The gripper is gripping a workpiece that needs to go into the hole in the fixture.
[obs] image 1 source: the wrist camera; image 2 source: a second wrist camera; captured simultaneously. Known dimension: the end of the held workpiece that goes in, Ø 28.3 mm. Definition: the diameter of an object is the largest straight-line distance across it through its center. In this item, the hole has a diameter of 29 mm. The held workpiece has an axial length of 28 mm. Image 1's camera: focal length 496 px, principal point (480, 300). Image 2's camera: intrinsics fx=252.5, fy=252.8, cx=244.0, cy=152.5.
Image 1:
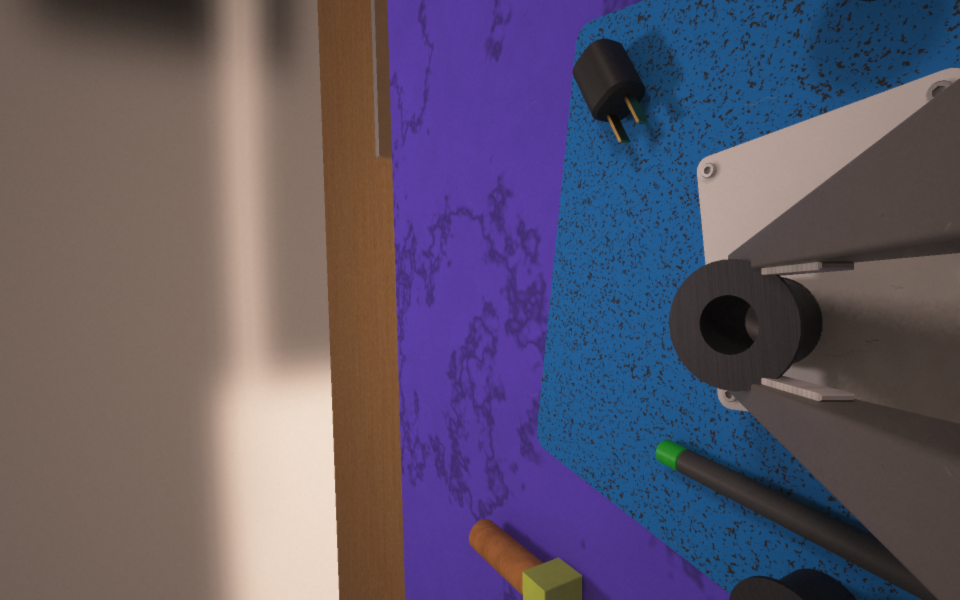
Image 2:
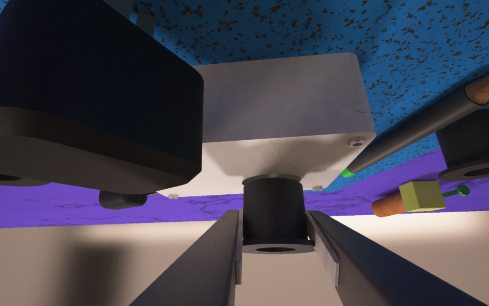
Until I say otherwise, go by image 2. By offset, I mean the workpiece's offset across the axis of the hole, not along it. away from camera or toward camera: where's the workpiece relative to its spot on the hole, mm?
toward camera, 1 mm
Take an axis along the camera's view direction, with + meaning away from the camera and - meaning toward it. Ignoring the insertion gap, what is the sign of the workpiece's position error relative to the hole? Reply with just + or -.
-
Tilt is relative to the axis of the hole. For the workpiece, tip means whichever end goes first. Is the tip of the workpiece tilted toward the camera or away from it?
away
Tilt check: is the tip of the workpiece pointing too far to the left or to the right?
right
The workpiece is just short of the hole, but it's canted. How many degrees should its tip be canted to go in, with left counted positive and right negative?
+2°
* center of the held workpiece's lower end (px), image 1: (772, 322)
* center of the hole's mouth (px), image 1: (774, 320)
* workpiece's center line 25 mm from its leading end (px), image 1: (732, 324)
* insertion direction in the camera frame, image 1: [0.87, -0.04, 0.49]
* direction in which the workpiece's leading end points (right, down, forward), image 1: [0.81, 0.00, 0.58]
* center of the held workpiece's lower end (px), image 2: (272, 188)
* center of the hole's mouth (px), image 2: (271, 181)
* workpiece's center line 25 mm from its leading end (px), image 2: (275, 242)
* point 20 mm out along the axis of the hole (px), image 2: (274, 224)
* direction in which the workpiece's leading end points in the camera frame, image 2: [0.01, -0.89, 0.46]
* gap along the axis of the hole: 4 mm
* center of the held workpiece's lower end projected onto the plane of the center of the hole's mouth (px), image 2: (272, 181)
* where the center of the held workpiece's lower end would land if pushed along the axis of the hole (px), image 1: (778, 321)
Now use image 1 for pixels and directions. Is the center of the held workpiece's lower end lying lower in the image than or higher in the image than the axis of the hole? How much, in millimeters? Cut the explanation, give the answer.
lower, 1 mm
